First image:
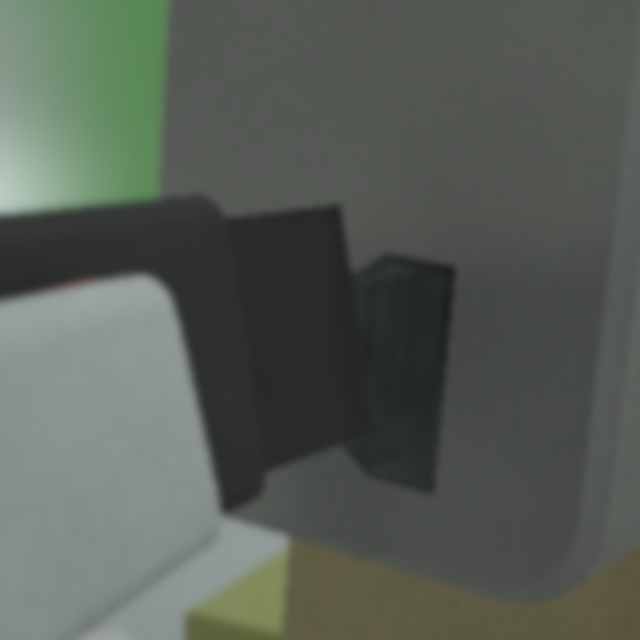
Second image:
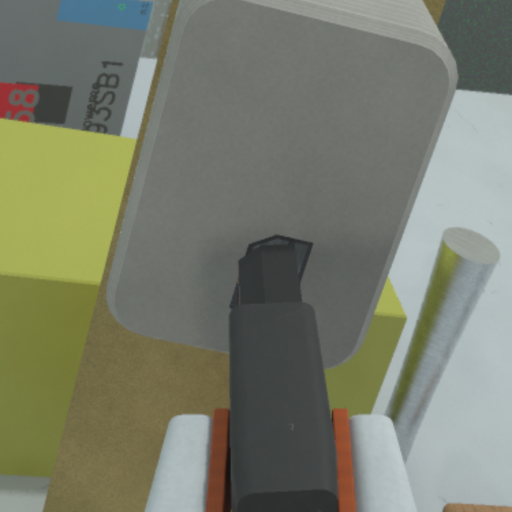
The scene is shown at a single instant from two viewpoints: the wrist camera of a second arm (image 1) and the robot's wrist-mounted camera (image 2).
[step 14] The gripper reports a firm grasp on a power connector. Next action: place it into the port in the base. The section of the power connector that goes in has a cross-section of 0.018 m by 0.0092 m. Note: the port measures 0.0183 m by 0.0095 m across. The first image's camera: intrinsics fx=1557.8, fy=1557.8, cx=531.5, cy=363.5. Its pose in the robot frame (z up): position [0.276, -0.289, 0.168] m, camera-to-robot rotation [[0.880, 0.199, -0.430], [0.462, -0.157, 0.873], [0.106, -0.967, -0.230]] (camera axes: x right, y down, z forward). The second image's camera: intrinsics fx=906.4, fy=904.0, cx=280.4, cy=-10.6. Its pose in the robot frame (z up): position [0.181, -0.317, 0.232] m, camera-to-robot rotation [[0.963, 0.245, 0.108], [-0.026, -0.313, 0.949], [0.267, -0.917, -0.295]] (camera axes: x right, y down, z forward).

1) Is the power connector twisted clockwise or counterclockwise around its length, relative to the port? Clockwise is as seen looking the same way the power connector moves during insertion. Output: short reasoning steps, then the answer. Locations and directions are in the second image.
Across its tip, its midline runs from x=239, y=291 to x=294, y=289
Matched to the port, that would run from x=239, y=285 to x=293, y=295
So it's rolled about 16° counterclockwise
Final answer: counterclockwise
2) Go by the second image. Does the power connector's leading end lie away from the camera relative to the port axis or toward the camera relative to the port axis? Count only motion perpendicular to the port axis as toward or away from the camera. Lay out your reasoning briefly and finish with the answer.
The second image: tip at x=266, y=290, port at x=268, y=282
The first image: tip at x=311, y=323, port at x=389, y=369
Let g be the gap along the axis, d the offset away from the second image's camera, and s the offset to the right in the second image
s ≈ -0.4 mm
In the second image it looks 1.3 mm out along the axis: 0.59 g + 0.81 d = 1.3
In the first image it looks -5.3 mm across the axis (down is positive): 0.99 d + 0.16 s = -5.3
Solving: g = 9.5 mm, d = -5.3 mm
Final answer: toward
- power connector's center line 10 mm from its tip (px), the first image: x=235, y=341
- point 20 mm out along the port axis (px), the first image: x=242, y=413
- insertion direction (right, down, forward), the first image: [0.46, -0.16, 0.87]
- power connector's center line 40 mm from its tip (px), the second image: x=282, y=492
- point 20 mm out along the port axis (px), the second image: x=270, y=361
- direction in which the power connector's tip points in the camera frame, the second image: [-0.06, -0.31, 0.95]
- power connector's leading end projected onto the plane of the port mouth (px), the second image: x=266, y=257
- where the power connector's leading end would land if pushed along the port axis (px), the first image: x=376, y=308
